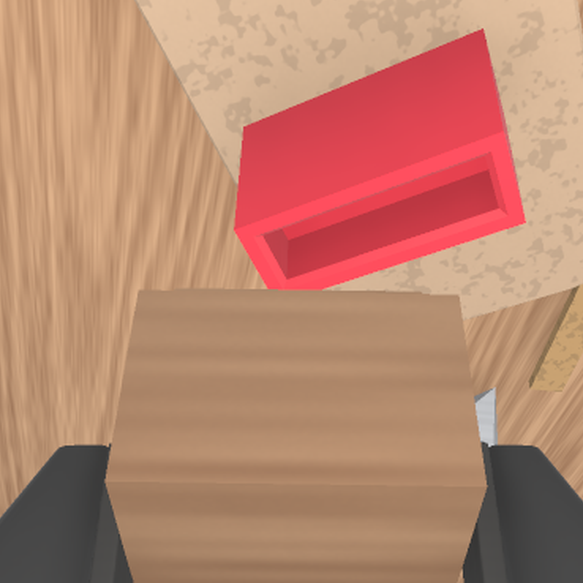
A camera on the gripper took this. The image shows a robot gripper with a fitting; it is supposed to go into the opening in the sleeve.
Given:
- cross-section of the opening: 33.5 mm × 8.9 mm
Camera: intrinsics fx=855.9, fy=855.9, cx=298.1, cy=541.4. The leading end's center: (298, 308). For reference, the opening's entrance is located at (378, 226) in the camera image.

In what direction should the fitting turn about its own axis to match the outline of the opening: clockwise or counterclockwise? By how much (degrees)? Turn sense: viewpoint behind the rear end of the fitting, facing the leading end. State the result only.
23.9° counterclockwise

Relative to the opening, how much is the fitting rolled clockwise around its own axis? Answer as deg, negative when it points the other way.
23.9

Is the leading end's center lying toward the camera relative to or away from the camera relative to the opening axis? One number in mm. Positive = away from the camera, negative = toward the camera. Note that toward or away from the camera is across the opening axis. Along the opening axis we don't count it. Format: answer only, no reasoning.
-8.9

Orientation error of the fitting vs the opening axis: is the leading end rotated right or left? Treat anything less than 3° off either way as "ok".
ok

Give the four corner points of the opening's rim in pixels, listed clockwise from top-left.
(262, 239), (485, 160), (499, 212), (286, 284)

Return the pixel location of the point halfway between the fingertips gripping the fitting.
(298, 464)

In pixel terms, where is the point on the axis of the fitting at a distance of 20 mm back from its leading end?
(296, 432)

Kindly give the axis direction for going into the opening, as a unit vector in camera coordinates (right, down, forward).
[0.02, -0.84, 0.55]

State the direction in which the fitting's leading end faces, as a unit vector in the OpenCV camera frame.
[0.01, -0.82, 0.57]

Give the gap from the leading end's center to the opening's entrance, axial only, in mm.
26.9

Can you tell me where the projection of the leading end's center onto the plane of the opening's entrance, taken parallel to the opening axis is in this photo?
(301, 174)

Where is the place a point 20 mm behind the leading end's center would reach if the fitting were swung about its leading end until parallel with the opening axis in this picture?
(295, 435)
